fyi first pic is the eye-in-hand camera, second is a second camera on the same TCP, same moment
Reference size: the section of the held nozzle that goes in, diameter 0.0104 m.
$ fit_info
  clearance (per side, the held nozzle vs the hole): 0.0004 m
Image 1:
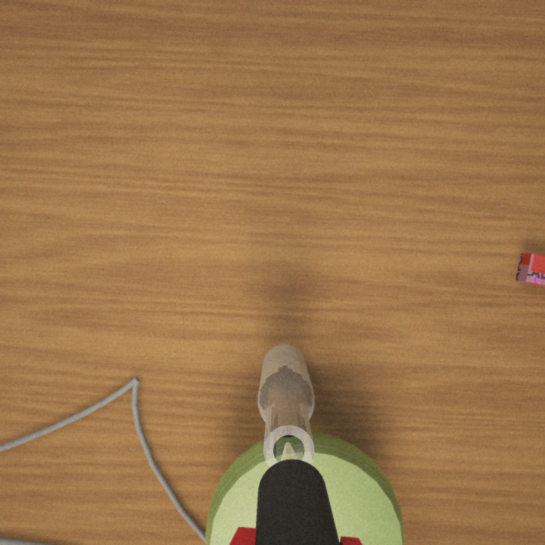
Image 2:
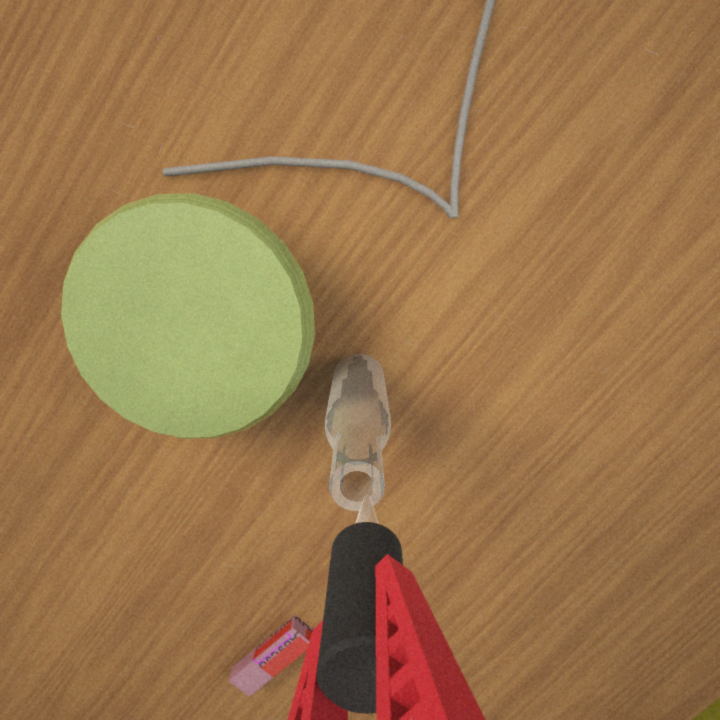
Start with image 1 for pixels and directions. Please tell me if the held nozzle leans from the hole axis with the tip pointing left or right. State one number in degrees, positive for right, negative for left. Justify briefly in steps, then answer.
Tip at (288, 445)
30 mm back along its center line: (292, 500)
If it were straight, that would be at (290, 499)
The difference has a component of 2.0 px right
At about 3.83 px/mm, that's 2.0 / 3.83 = 0.5 mm
Its tail end leans asin(0.5 / 30) = 1° that way, so its tip points left
Answer: -1
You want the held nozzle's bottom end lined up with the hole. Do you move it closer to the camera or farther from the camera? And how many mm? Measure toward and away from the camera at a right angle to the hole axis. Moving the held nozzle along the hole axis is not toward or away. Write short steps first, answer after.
Image 1: tip at (288, 445), hole at (288, 450)
Image 2: tip at (367, 497), hole at (356, 486)
Let g be the gap along the axis, d the offset away from image 1's camera, and s the offset to the right in image 1
s ≈ -0.2 mm
In image 1 it looks -1.7 mm out along the axis: 0.44 g + 0.9 d = -1.7
In image 2 it looks 3.4 mm out along the axis: 0.49 g - 0.44 d + 0.75 s = 3.4
Solving: g = 3.9 mm, d = -3.8 mm
Answer: 3.8 mm farther
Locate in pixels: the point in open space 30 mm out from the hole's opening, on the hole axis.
(291, 504)
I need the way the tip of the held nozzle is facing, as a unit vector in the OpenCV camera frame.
[-0.01, -0.02, 1.00]
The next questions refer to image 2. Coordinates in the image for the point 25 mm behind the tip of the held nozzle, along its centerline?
(366, 548)
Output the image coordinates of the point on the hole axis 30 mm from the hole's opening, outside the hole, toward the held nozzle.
(356, 544)
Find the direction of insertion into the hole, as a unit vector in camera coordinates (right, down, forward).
[-0.01, -0.27, 0.96]
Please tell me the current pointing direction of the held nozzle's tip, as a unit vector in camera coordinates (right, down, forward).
[0.01, -0.28, 0.96]
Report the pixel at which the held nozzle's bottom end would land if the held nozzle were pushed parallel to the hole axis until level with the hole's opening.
(367, 491)
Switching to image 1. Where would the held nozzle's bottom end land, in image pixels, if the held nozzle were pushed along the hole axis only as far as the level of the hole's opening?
(287, 440)
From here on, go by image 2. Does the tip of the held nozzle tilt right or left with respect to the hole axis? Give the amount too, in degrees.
1 degree right
